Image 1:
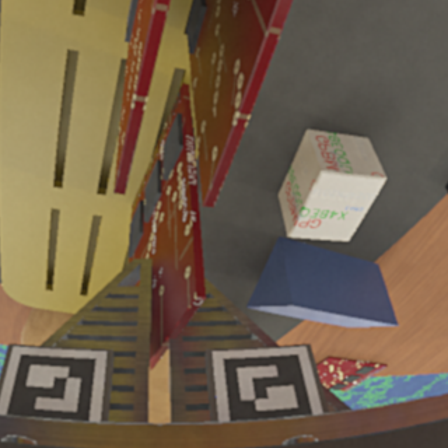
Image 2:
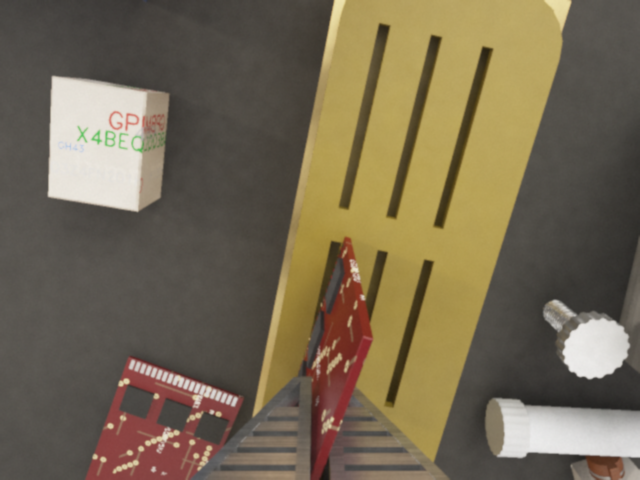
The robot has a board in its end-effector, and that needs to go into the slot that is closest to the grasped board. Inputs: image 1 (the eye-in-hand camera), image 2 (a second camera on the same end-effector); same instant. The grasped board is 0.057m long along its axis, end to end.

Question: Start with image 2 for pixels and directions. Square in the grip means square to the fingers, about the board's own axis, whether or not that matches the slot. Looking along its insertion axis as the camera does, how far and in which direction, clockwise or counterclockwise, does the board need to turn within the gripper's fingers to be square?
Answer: It needs to turn 18° counterclockwise in the fingers.
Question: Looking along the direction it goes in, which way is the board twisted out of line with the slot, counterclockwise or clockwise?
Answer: It's twisted 6° clockwise out of line.
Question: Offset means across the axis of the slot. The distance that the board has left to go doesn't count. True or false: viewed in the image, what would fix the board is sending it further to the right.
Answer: False
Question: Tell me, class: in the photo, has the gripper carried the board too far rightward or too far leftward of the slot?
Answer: It has carried it too far rightward.
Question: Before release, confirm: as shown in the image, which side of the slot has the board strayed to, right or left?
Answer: Right
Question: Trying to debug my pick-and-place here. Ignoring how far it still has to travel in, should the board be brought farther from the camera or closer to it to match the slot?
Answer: Farther
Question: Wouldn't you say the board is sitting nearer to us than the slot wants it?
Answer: Yes
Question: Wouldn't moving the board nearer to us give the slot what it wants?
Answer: No
